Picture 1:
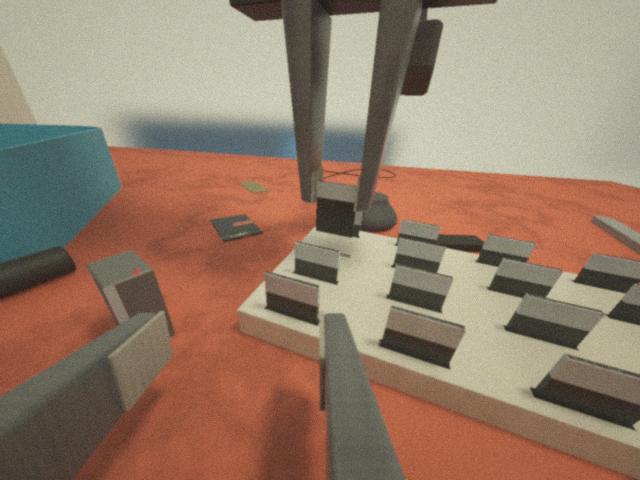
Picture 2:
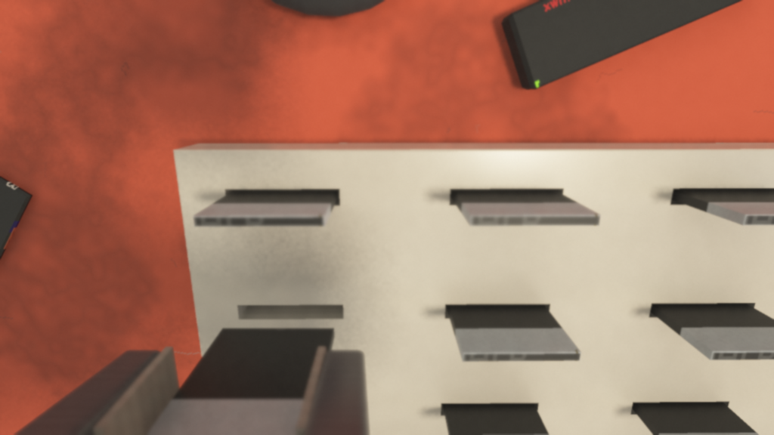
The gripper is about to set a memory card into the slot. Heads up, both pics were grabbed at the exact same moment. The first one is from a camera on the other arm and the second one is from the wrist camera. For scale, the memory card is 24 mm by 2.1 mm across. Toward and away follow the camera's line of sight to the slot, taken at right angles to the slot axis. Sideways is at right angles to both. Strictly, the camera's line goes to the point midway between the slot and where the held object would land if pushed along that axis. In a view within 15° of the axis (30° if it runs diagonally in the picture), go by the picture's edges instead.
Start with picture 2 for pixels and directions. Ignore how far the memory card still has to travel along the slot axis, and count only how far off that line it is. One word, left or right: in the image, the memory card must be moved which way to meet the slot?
right
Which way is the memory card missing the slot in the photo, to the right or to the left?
It's missing it to the left.
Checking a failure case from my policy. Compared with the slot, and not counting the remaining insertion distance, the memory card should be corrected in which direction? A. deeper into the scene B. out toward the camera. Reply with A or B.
A
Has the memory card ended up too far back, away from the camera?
No
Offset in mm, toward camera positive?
1.8 mm
